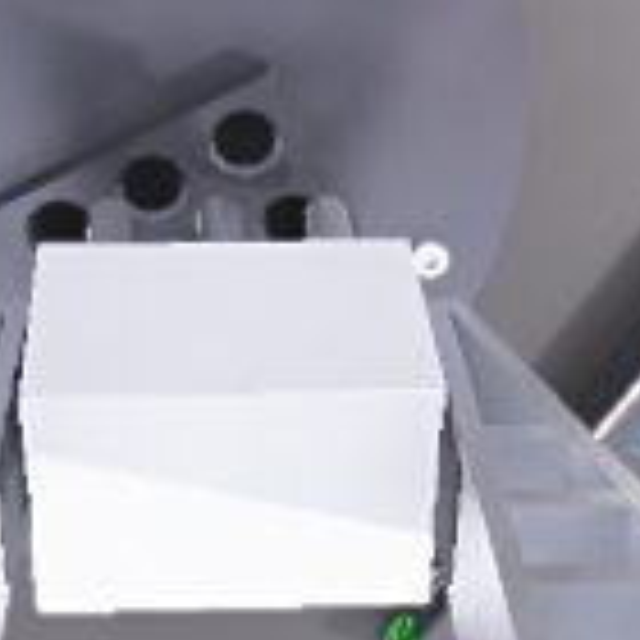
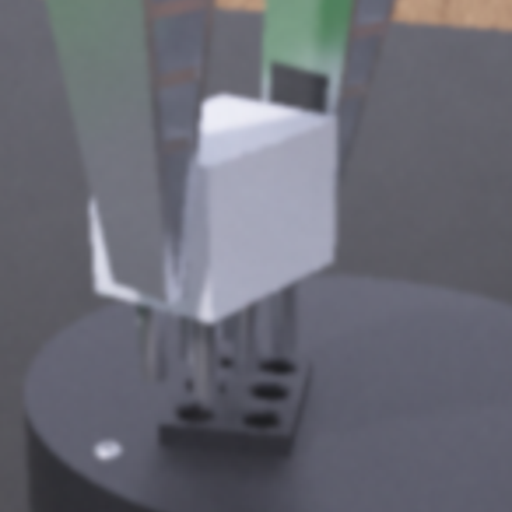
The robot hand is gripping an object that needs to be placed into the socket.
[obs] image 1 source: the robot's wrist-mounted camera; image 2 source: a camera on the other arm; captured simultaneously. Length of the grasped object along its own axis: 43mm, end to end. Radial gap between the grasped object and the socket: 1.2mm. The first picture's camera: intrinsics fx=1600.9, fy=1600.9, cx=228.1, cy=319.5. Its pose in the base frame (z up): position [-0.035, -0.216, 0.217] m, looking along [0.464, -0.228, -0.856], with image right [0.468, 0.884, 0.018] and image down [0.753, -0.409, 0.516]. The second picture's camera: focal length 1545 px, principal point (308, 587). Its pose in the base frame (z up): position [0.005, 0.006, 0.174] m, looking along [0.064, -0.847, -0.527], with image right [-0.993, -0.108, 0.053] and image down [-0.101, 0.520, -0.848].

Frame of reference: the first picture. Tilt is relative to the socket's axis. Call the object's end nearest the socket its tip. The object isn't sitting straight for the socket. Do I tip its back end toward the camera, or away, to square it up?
Toward
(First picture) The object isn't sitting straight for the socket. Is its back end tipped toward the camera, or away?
Away
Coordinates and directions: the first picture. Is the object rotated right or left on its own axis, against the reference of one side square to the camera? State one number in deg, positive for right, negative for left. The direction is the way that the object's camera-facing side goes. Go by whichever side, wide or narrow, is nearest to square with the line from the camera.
2.8
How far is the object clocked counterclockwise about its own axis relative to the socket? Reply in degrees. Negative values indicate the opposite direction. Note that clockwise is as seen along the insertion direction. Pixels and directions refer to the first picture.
-27.9
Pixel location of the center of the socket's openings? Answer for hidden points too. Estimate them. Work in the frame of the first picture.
(177, 228)
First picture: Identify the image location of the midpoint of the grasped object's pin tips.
(218, 261)
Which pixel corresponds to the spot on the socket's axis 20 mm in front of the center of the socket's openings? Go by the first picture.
(175, 317)
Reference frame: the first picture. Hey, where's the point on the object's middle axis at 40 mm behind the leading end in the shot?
(232, 484)
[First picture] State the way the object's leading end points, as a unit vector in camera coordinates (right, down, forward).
[-0.04, -0.55, 0.84]
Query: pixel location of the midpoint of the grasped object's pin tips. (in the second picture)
(219, 364)
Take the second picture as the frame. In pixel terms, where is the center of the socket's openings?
(238, 388)
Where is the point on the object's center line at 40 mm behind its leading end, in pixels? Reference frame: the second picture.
(216, 147)
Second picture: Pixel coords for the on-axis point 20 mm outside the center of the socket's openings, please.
(241, 287)
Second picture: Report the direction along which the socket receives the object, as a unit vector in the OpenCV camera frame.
[-0.05, 0.85, 0.53]
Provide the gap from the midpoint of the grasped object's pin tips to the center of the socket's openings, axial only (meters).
0.006 m
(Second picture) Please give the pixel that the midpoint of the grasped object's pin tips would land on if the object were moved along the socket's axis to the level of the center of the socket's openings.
(219, 394)
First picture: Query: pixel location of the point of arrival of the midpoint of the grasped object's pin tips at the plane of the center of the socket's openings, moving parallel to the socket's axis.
(218, 235)
